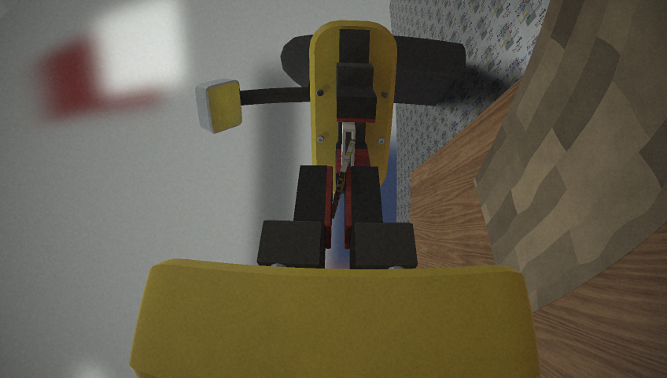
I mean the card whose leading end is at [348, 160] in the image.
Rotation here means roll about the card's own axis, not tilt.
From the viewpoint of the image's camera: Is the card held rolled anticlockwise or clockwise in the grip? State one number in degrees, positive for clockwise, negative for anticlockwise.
11

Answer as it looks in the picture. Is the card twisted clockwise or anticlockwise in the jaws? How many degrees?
Clockwise, 11°
